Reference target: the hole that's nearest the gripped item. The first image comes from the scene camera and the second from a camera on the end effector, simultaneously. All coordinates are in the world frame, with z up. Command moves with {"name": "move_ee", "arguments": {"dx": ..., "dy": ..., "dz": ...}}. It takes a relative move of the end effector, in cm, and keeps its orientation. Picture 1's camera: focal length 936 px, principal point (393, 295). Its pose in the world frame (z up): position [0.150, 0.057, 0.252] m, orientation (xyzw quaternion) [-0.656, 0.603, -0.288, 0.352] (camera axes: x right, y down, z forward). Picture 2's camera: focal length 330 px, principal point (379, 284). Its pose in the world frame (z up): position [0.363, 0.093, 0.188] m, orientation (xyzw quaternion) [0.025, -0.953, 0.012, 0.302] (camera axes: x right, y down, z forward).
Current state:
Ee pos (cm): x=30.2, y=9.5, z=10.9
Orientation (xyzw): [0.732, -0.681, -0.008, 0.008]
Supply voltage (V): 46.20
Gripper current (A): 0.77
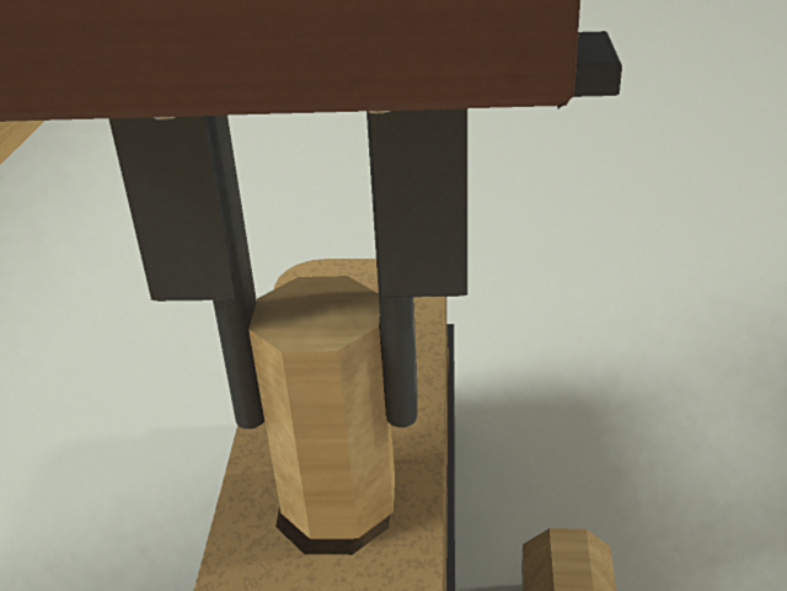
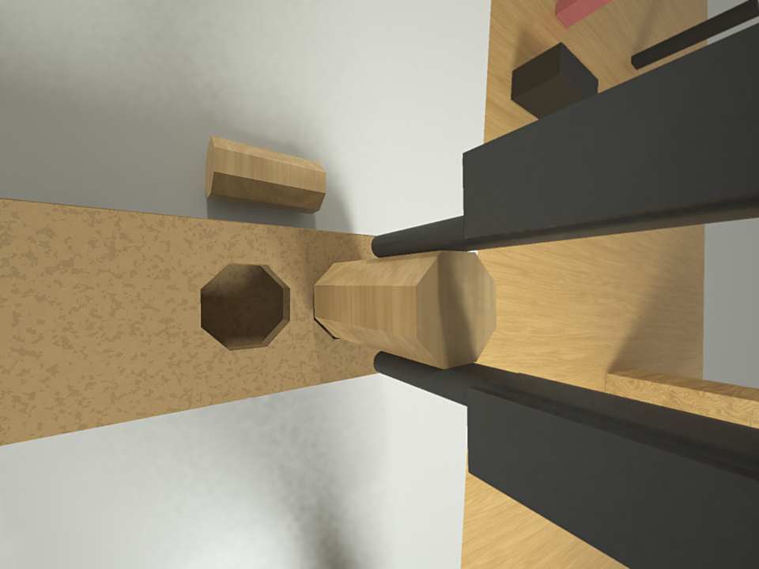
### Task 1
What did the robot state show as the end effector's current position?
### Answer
x=30.2, y=9.5, z=10.9
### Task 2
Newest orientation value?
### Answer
[0.732, -0.681, -0.008, 0.008]
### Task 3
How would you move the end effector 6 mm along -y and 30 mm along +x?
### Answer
{"name": "move_ee", "arguments": {"dx": 3.0, "dy": -0.6, "dz": 0.0}}
